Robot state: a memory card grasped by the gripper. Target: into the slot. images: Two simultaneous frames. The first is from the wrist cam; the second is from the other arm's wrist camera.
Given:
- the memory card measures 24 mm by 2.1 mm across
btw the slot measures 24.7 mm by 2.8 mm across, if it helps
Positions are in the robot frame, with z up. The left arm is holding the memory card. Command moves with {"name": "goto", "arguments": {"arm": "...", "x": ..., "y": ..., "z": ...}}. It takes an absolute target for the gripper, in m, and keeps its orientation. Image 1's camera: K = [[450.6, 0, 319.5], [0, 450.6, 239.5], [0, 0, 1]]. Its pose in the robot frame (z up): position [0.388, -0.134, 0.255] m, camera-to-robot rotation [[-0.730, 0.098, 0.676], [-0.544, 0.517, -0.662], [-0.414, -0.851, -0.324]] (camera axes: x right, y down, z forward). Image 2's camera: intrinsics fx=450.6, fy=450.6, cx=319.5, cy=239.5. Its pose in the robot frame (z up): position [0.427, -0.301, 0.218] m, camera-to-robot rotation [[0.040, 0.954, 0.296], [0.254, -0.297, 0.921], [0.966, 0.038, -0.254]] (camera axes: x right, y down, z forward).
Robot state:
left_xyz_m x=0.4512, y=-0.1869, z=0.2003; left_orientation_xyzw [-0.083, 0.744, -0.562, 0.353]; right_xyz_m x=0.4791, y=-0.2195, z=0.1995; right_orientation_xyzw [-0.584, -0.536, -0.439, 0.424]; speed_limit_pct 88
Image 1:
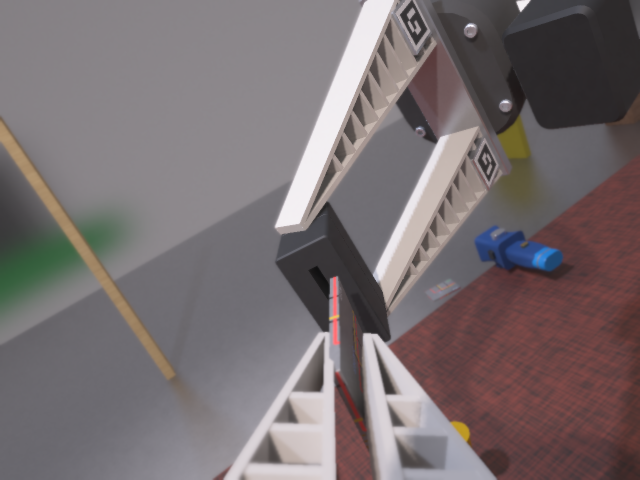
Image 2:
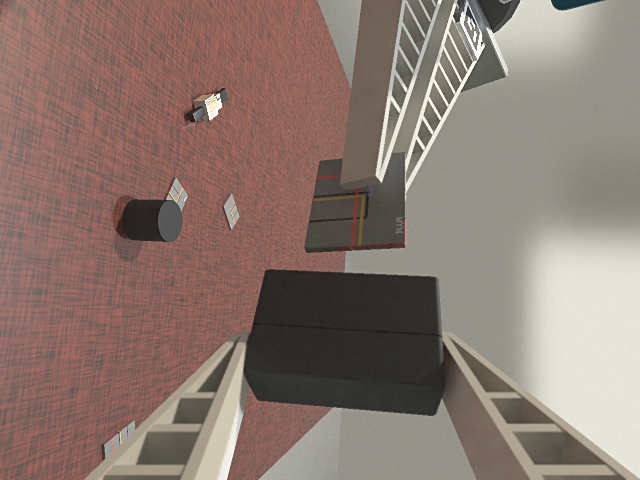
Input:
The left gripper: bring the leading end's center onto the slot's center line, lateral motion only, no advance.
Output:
{"name": "goto", "arguments": {"arm": "left", "x": 0.4549, "y": -0.1845, "z": 0.1997}}

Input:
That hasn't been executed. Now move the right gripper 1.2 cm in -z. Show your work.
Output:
Now at x=0.4791, y=-0.2195, z=0.1995
Move by x=0.0000, y=0.0000, z=-0.0120
x: 0.4791 + 0.0000 = 0.4791
y: -0.2195 + 0.0000 = -0.2195
z: 0.1995 - 0.0120 = 0.1875
Final answer: {"name": "goto", "arguments": {"arm": "right", "x": 0.4791, "y": -0.2195, "z": 0.1875}}

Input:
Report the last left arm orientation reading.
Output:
[-0.083, 0.744, -0.562, 0.353]
